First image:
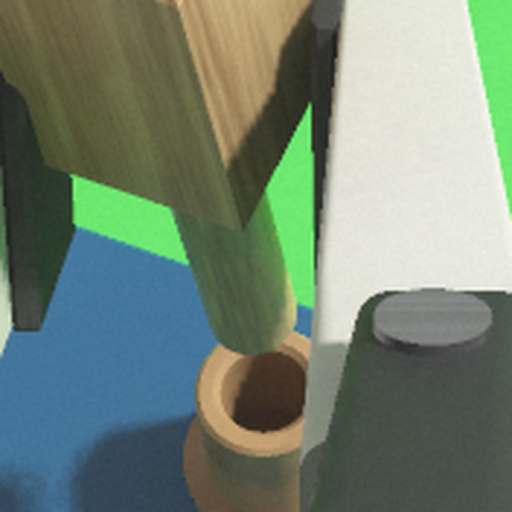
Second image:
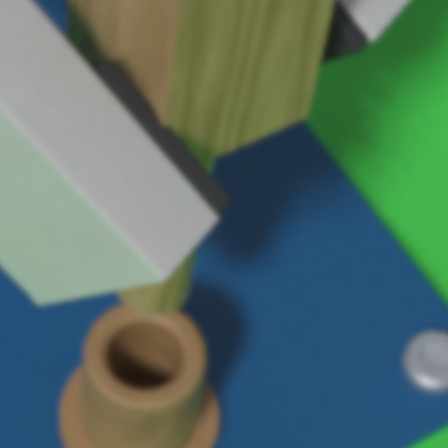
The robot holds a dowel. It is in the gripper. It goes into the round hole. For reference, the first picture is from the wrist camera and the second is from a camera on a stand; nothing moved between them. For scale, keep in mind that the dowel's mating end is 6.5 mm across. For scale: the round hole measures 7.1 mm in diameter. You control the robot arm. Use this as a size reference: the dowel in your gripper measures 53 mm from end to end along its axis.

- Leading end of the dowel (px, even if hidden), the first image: (254, 319)
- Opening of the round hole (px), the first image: (264, 388)
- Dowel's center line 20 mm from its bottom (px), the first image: (213, 182)
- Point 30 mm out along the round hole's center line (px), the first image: (238, 194)
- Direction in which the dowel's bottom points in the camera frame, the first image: [0.07, 0.57, 0.82]
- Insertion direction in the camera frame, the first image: [0.00, 0.58, 0.82]
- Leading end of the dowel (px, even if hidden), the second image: (151, 288)
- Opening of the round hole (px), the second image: (145, 351)
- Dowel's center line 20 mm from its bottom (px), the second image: (173, 154)
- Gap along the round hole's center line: 12 mm
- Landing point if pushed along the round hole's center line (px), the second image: (145, 351)
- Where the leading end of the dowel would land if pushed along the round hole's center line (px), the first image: (264, 387)
